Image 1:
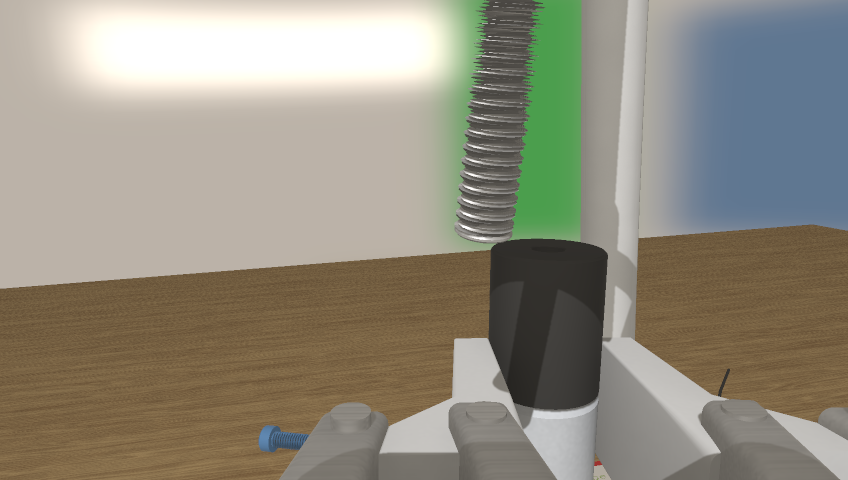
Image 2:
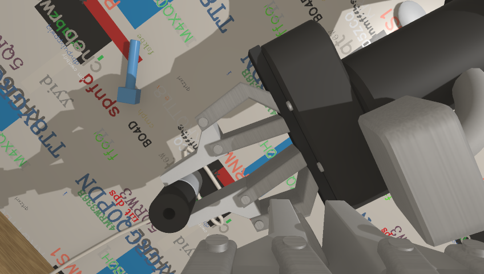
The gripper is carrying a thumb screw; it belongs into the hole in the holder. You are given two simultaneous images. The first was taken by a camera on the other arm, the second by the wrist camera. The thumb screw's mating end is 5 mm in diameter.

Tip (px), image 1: (483, 233)
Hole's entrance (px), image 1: (548, 248)
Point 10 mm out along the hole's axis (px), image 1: (550, 188)
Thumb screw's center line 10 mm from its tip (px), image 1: (497, 111)
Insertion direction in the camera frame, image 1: [0.00, 0.98, 0.19]
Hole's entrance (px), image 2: (168, 214)
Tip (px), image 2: (273, 209)
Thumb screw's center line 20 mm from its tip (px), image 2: (286, 221)
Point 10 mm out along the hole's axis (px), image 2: (163, 222)
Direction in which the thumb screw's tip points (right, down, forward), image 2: [-0.15, 0.02, 0.99]
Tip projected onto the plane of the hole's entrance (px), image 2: (270, 201)
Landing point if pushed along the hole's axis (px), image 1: (480, 351)
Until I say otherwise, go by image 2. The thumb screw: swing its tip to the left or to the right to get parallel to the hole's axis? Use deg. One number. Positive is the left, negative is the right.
-6
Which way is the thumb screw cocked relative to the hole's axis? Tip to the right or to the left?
Left
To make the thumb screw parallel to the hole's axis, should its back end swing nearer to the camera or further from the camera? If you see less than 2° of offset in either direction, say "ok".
Further
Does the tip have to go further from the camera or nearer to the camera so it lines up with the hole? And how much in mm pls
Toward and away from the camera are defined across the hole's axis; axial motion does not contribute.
12 mm further
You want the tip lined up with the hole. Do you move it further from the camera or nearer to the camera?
Further
